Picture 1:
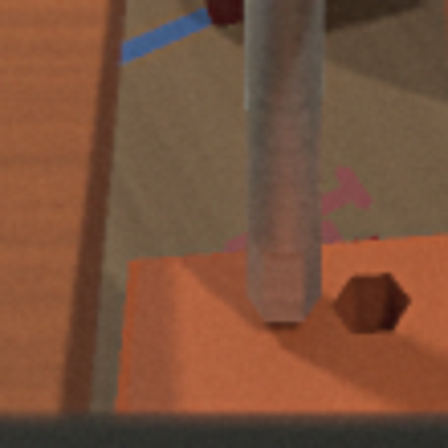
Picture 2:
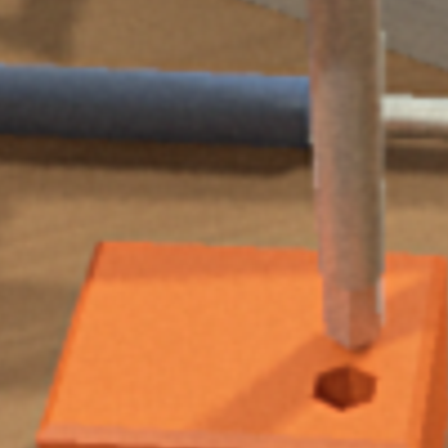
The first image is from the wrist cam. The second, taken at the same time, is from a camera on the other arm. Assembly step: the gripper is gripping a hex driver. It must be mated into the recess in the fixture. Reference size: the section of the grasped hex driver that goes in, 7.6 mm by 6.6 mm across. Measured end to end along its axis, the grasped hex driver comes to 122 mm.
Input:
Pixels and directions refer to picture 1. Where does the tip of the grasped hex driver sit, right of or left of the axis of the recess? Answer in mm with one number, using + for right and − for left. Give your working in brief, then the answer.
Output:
Bottom at (284, 299), recess at (371, 303)
Gap along the axis ≈ 1.6 mm
Pushed straight in, it lands at (285, 310)
Its miss has a component of 85.4 px left
Scale that way ≈ 9.76 px/mm
Offset = 85.4 / 9.76 = 8.8 mm
=> -8.8
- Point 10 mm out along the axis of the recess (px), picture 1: (361, 231)
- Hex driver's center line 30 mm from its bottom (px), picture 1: (284, 66)
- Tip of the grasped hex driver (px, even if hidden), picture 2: (354, 326)
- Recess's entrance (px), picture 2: (345, 387)
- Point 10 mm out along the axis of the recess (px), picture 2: (341, 320)
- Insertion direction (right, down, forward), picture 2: [0.05, 0.62, 0.78]
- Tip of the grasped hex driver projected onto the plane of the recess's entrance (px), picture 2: (354, 337)
